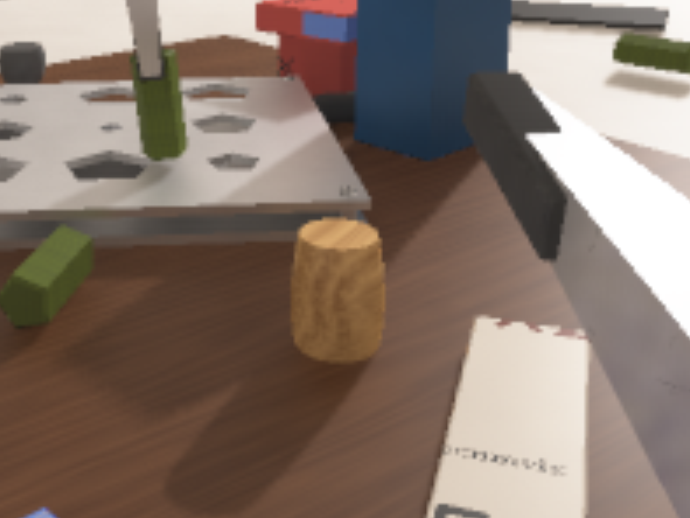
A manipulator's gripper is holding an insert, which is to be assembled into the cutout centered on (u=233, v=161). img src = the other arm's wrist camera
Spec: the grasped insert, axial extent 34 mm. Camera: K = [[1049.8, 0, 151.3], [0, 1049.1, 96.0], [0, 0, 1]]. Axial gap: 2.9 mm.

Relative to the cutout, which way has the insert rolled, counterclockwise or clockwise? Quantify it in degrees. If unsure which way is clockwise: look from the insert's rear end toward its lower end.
Hard to tell from this view: probably between 11 degrees clockwise and 25 degrees counterclockwise. A closer look or another angle would help.
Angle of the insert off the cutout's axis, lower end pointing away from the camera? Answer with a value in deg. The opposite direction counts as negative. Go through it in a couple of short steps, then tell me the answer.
If it were straight, the insert would be seen about 71° from end-on
It's seen about 75° from end-on
Its rear end leans 75 - 71 = 4° farther from the camera, so its lower end points closer to the camera
Answer: -4
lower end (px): x=165, y=155
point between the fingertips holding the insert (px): x=152, y=72
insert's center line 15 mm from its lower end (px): x=159, y=109
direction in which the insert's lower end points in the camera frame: [0.13, 0.97, 0.21]
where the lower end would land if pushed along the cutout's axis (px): x=165, y=163
